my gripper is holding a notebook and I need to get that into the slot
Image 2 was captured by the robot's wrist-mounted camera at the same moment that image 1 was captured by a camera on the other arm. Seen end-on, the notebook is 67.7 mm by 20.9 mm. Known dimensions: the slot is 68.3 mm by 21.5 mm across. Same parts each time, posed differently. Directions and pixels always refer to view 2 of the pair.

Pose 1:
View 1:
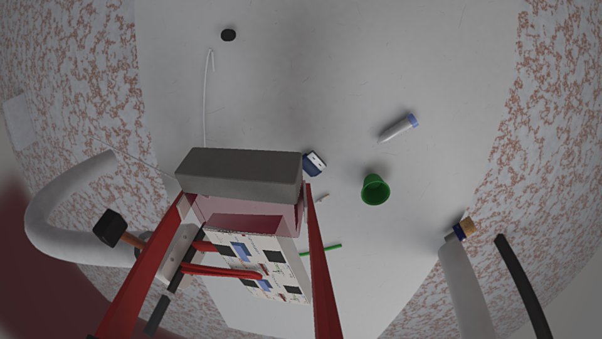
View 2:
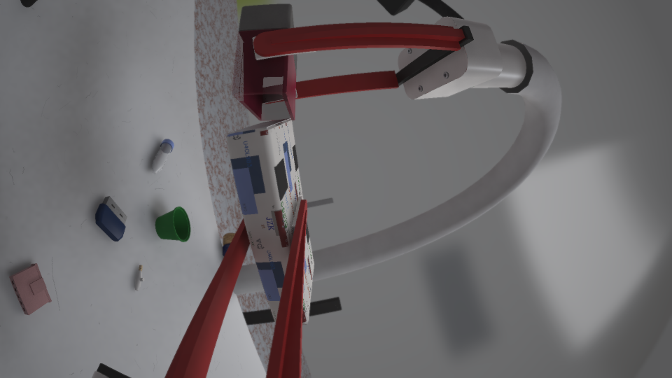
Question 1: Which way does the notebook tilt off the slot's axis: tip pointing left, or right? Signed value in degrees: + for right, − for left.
-10

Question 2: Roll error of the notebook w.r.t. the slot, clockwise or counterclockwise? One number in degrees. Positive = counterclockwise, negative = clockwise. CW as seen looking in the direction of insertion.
+6

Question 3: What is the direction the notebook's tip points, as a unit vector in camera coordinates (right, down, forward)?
[-0.11, -0.94, -0.31]

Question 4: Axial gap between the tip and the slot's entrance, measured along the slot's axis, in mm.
10.7 mm

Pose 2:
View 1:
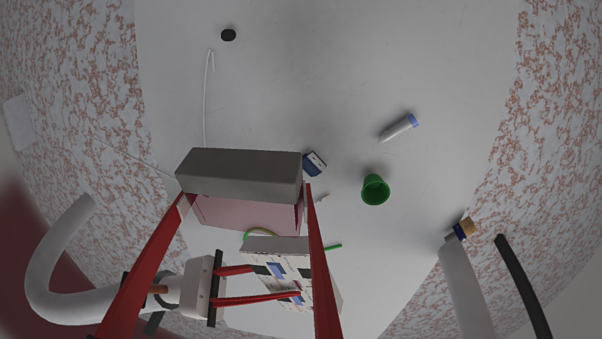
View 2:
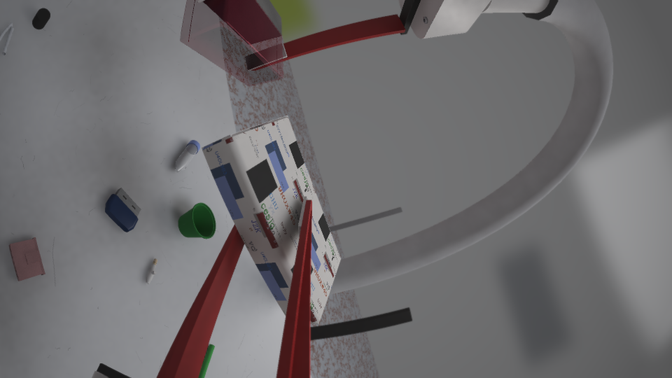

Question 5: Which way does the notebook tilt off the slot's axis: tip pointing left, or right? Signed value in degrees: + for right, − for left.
-18

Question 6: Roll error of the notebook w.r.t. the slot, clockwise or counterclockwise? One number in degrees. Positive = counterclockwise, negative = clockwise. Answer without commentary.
+7

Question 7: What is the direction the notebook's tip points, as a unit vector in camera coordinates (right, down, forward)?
[-0.32, -0.90, -0.29]

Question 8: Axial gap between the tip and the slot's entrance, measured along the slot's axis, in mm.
36.6 mm

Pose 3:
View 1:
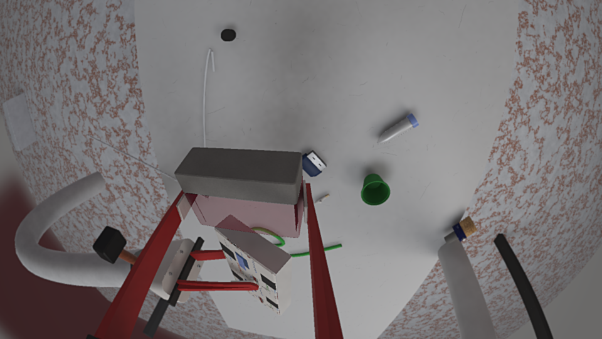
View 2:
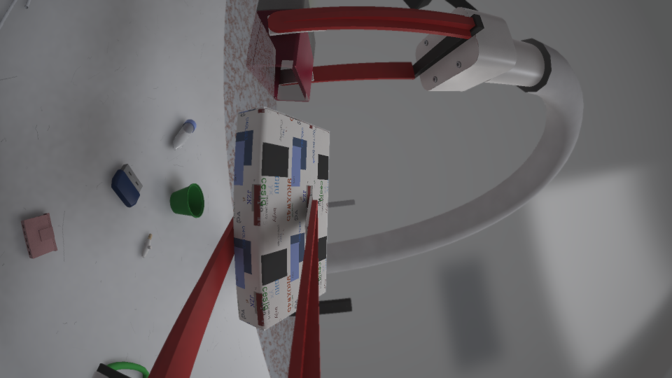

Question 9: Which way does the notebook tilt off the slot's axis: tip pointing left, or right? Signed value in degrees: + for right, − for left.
-2

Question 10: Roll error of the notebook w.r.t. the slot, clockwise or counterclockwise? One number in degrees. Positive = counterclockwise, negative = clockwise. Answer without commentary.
+27

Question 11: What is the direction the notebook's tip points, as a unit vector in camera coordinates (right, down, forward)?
[0.03, -1.00, 0.00]

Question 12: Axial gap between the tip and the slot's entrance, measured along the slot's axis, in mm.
23.5 mm

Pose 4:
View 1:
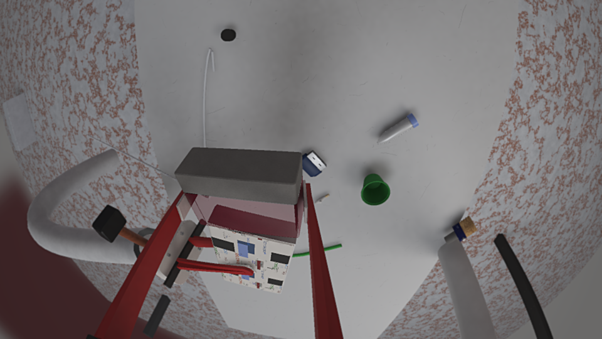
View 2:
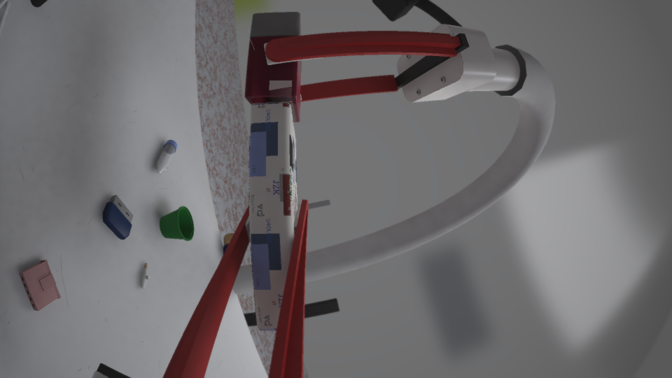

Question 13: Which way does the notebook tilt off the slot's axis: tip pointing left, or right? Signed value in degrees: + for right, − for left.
-1

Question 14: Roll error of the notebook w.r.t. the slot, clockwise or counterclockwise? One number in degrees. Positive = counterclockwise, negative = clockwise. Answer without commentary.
0

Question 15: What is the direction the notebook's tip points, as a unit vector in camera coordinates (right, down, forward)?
[-0.04, -0.99, 0.12]

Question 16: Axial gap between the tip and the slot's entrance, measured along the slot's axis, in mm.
8.3 mm
